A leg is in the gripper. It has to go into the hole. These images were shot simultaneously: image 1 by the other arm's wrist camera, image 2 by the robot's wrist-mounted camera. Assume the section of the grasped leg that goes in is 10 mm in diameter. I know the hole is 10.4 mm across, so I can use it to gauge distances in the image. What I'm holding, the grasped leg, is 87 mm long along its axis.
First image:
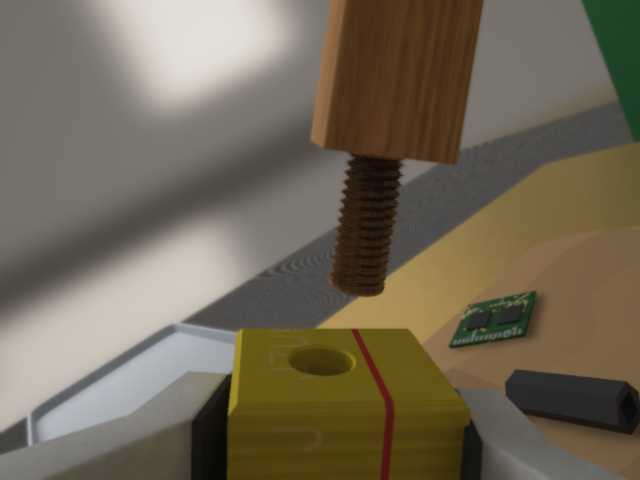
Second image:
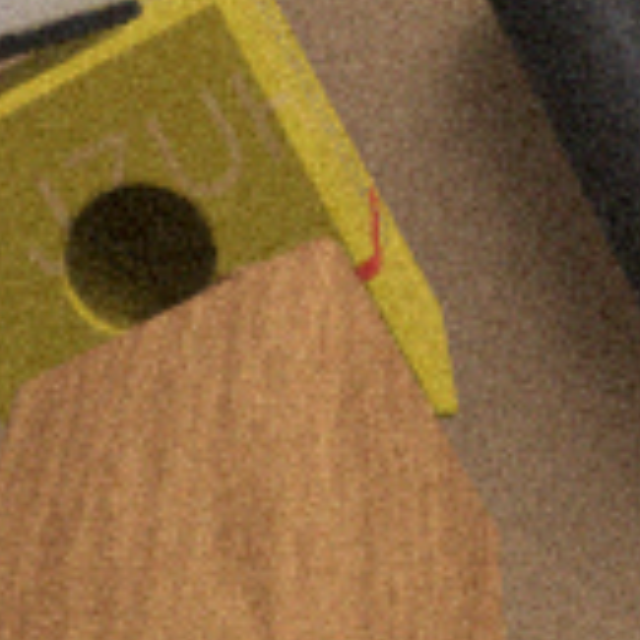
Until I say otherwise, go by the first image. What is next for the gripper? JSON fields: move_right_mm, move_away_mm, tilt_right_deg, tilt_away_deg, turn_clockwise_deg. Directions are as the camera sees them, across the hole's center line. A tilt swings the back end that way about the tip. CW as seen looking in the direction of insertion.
{"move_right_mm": -5.1, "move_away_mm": -8.0, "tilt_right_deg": -5, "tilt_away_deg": 2, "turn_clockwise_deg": 0}
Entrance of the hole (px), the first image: [321, 359]
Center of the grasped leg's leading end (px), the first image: [356, 287]
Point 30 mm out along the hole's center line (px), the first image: [331, 175]
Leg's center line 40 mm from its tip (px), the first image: [393, 44]
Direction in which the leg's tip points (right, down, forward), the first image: [-0.13, 0.96, 0.24]
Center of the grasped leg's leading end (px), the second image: [270, 332]
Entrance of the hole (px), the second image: [139, 259]
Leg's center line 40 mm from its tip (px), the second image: [240, 599]
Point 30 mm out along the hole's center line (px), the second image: [95, 370]
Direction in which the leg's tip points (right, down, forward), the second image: [0.10, -0.21, 0.97]
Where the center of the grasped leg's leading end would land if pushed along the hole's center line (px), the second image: [274, 296]
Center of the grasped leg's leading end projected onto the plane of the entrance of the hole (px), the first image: [352, 341]
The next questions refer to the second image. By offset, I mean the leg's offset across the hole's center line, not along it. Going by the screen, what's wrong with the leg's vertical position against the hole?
It's low
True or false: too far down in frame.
True
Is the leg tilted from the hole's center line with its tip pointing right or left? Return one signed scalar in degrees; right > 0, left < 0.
+0.3
